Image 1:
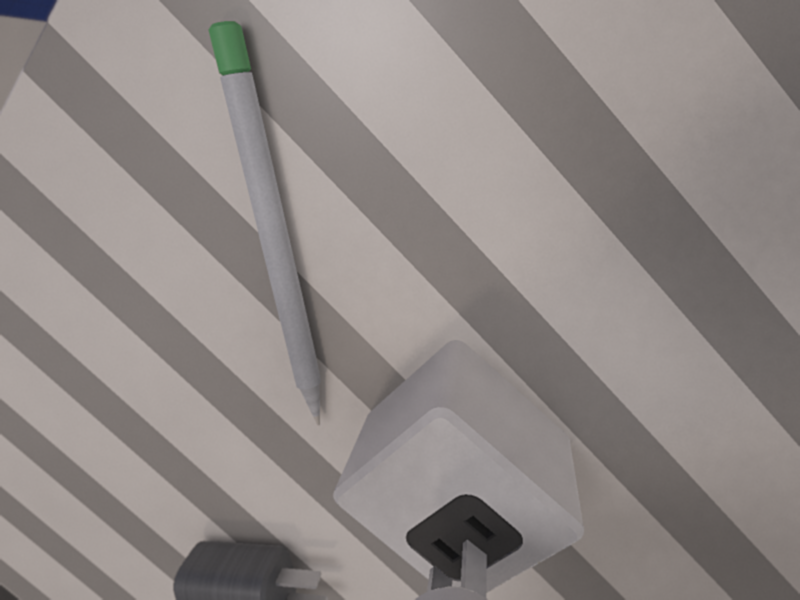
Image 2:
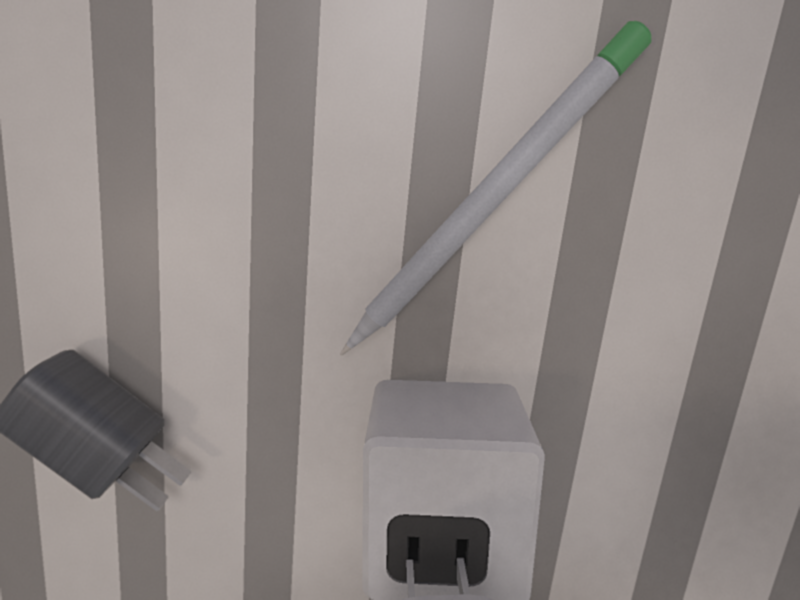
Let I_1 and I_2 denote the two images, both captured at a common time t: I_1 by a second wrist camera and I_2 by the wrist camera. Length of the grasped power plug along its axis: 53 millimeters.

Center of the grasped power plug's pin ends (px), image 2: [434, 568]
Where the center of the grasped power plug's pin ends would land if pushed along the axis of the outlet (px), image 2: [434, 550]
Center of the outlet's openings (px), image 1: [462, 539]
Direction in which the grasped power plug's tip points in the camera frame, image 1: [0.17, -0.34, 0.93]
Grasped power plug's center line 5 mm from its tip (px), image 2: [436, 584]
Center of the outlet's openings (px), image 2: [437, 551]

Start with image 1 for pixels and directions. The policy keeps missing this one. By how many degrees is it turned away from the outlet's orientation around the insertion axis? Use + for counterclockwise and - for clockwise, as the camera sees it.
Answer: 2°

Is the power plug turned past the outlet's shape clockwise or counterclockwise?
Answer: counterclockwise

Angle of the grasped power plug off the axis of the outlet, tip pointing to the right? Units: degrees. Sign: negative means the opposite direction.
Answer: -2

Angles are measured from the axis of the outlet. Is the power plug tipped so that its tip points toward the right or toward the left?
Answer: Its tip points toward the left.

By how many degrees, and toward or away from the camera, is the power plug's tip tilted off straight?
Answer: 3 degrees, away from the camera.

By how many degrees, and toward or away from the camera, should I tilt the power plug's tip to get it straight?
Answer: 3 degrees, toward the camera.
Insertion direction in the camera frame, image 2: [0.05, -0.25, 0.97]

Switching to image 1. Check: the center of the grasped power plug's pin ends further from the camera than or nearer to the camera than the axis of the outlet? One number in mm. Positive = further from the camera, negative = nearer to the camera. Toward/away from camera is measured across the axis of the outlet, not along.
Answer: 0.7
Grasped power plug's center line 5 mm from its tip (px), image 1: [456, 577]
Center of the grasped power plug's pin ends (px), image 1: [457, 560]
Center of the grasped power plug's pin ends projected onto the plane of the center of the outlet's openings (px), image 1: [460, 541]
